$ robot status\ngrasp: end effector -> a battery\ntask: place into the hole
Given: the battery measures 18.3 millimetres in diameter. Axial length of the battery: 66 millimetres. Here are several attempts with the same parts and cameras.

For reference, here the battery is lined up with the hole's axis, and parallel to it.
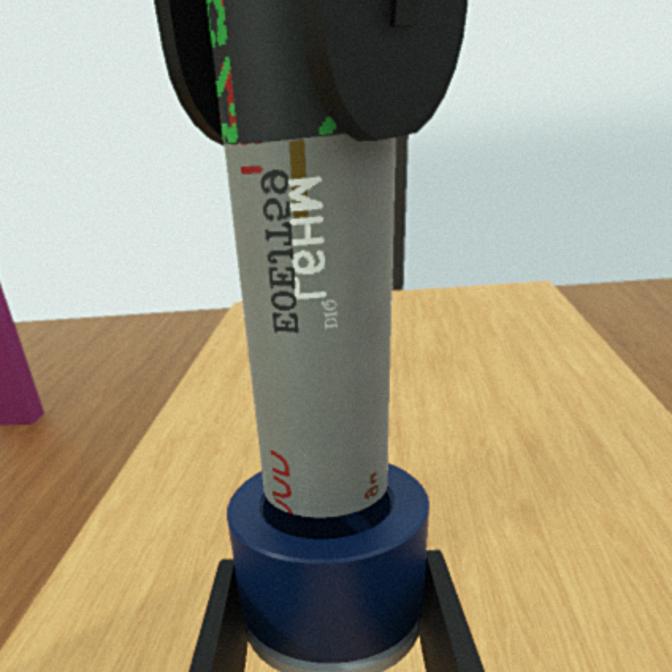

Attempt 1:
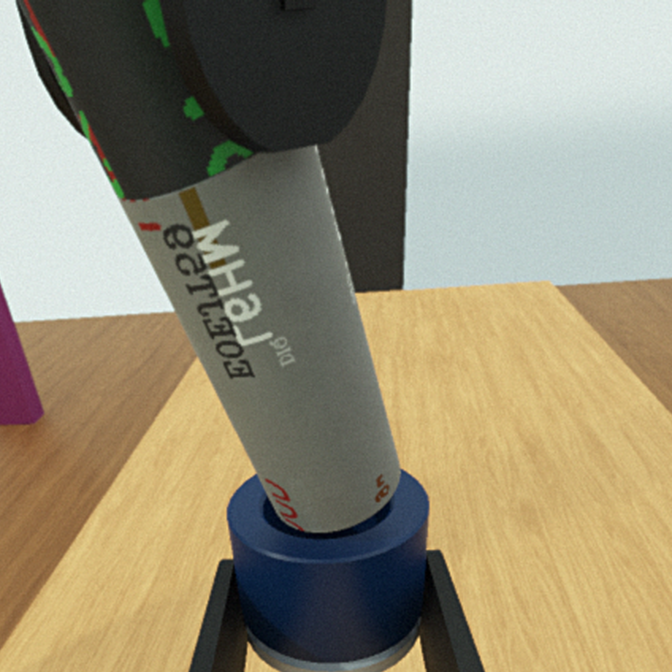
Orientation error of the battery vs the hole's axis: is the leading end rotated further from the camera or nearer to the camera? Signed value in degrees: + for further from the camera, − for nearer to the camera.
13
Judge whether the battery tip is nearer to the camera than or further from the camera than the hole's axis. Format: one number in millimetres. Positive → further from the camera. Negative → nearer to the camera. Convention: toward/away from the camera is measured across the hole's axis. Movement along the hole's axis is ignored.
-4.9
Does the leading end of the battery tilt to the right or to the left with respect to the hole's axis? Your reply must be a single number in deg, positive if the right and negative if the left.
14
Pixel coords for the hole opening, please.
(325, 500)

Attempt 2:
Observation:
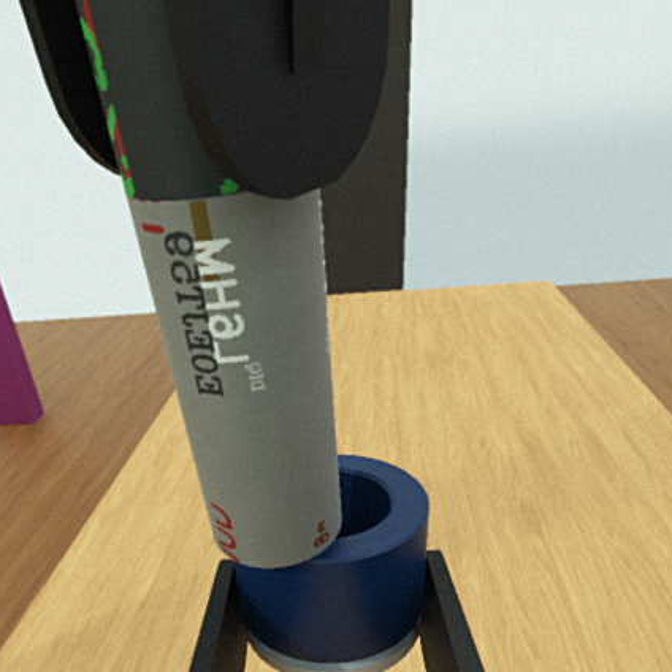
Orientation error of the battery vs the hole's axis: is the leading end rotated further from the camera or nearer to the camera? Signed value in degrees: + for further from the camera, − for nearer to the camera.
6
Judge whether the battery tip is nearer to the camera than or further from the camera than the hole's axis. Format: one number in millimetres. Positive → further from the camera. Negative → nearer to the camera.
-7.3
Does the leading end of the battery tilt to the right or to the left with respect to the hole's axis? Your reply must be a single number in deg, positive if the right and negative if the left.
2
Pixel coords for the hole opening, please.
(325, 500)

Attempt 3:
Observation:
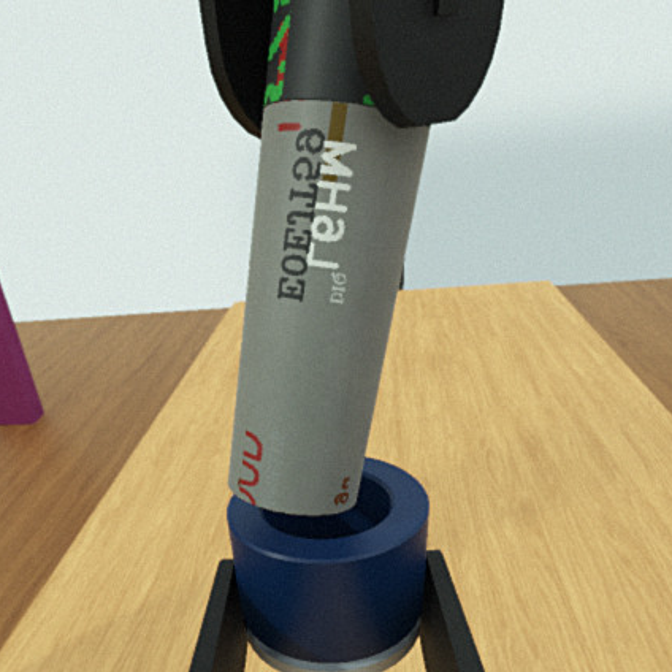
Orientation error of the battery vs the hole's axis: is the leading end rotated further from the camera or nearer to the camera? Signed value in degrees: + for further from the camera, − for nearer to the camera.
-11
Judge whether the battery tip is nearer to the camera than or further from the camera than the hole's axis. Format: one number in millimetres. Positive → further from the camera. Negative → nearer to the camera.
-4.7
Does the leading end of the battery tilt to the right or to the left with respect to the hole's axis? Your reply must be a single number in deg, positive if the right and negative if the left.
-12
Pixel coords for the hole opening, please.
(325, 500)

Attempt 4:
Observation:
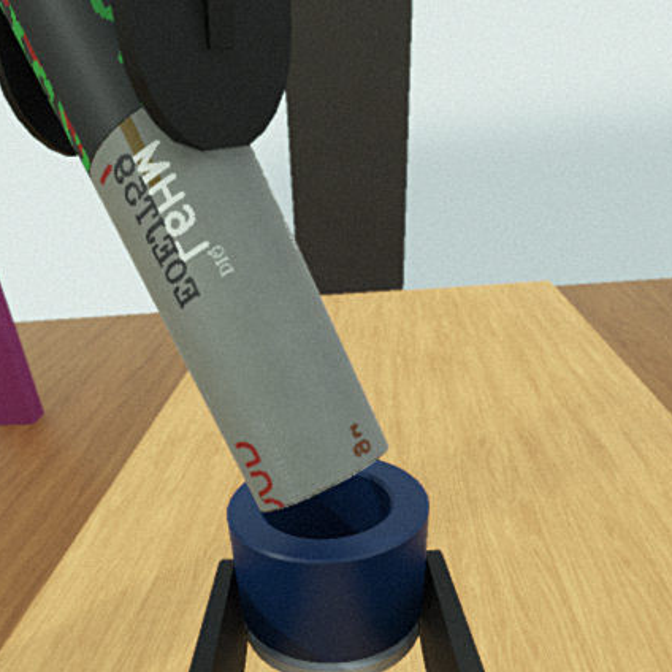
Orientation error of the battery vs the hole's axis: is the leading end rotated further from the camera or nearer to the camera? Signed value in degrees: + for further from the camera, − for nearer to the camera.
-22
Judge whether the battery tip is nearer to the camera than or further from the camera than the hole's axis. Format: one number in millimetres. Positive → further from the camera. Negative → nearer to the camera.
-10.2
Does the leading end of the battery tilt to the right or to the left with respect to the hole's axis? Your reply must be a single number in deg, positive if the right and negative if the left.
23
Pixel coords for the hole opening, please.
(325, 500)

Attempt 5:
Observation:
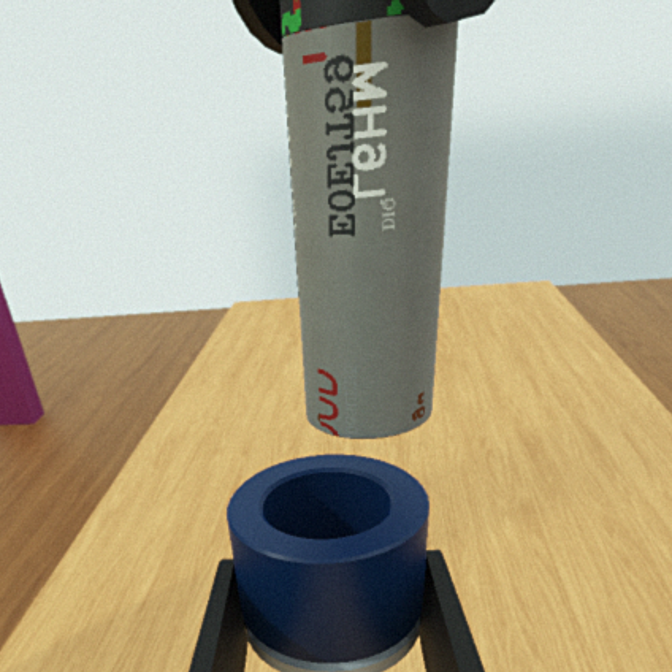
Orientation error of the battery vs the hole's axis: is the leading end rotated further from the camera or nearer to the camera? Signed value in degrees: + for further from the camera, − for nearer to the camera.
0
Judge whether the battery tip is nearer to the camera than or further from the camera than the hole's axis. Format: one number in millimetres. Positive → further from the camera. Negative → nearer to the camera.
6.5
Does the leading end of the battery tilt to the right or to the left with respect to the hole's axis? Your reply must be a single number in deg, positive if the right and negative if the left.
0
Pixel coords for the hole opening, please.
(325, 500)
